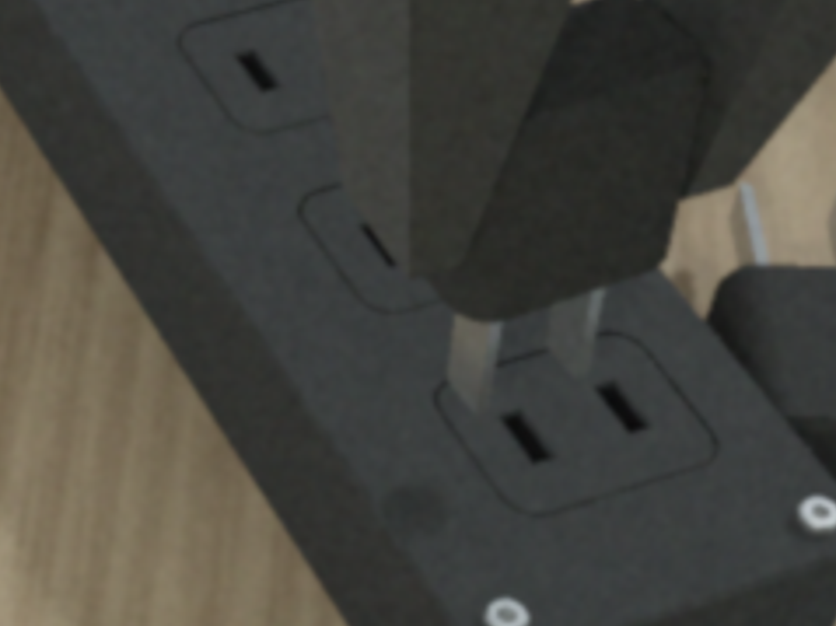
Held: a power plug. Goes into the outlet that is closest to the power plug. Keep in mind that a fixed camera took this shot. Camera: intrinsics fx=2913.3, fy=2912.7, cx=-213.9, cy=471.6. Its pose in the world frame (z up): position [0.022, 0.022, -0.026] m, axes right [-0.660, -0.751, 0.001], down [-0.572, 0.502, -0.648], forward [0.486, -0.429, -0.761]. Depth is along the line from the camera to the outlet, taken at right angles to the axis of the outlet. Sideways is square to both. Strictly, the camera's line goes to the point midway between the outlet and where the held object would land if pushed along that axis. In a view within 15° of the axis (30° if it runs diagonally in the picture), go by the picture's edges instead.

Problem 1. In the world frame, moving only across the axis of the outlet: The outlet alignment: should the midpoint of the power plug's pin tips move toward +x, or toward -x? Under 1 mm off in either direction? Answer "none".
-x
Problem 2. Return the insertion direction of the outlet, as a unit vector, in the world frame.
[0.00, 0.00, -1.00]
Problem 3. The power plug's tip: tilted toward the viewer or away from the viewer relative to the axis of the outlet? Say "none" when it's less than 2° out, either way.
none
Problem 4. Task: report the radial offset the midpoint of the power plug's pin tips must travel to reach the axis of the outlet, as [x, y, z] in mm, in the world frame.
[-3.7, -9.2, 0.0]
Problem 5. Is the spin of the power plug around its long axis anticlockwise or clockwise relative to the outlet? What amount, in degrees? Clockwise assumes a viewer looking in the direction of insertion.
0.6° anticlockwise
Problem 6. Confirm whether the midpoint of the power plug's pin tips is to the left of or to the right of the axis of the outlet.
left
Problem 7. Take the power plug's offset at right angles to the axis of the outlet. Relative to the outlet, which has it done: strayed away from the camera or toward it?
toward
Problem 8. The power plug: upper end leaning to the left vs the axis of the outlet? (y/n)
yes
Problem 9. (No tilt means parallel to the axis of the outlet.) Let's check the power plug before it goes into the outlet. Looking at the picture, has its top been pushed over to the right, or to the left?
Left
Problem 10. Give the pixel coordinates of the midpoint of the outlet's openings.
(574, 421)
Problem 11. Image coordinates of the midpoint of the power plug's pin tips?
(516, 380)
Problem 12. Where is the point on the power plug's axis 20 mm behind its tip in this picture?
(538, 247)
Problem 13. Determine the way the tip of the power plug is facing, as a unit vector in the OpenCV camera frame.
[0.07, 0.69, 0.72]
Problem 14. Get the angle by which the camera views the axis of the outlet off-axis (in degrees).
43.6
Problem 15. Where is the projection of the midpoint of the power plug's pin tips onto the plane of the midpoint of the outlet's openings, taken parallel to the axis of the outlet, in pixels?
(498, 443)
